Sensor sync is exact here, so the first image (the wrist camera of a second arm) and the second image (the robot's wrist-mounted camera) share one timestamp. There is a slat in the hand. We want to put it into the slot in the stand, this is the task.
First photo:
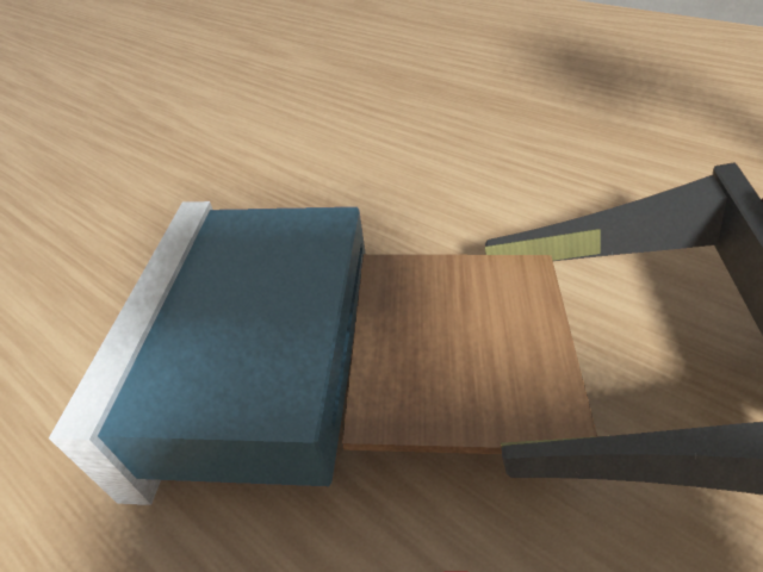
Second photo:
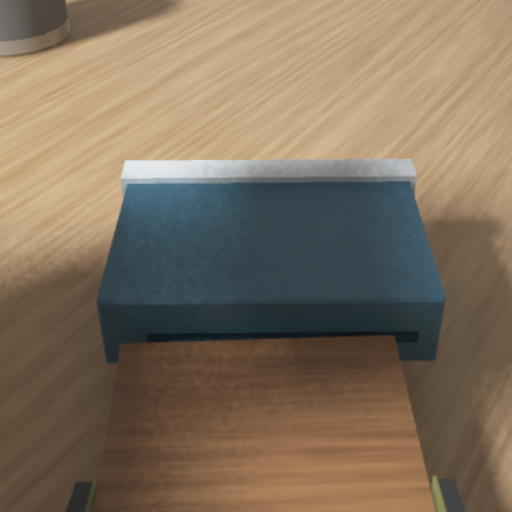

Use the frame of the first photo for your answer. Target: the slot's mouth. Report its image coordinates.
(349, 322)
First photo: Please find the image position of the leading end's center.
(354, 337)
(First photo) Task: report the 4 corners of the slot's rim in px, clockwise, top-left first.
(361, 241), (362, 250), (334, 430), (331, 421)
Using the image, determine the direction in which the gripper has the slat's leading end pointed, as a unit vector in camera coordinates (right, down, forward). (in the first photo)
[-1.00, -0.01, 0.06]
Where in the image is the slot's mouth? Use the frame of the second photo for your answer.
(282, 338)
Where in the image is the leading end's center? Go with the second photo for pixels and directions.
(258, 343)
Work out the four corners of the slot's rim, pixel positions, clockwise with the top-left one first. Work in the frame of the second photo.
(146, 333), (419, 331), (417, 342), (147, 344)
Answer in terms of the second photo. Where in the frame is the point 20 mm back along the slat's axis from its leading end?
(261, 416)
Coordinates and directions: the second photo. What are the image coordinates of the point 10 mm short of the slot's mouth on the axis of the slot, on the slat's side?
(284, 370)
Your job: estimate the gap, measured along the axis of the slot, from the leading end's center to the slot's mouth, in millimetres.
2.1 mm
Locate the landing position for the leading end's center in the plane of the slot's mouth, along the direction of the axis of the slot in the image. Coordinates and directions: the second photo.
(258, 336)
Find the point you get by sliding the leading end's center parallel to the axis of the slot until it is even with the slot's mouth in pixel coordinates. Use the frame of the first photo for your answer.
(346, 337)
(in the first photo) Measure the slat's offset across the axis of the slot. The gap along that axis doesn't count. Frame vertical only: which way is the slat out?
Toward the bottom
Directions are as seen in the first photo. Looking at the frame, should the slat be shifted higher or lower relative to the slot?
Higher
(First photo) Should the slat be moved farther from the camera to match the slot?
Yes
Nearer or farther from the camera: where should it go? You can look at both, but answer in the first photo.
farther
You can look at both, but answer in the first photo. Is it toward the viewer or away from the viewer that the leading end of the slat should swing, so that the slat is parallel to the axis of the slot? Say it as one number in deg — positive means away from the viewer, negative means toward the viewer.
3
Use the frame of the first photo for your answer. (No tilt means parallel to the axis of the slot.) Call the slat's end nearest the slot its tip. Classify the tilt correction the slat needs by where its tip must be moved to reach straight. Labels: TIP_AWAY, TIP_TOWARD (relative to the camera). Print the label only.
TIP_AWAY
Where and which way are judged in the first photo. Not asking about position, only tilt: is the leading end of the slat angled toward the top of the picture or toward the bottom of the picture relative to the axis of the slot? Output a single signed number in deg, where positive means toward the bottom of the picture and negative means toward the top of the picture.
0
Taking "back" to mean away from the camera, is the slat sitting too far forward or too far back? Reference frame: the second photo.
too far forward
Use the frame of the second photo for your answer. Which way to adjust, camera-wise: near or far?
Far.
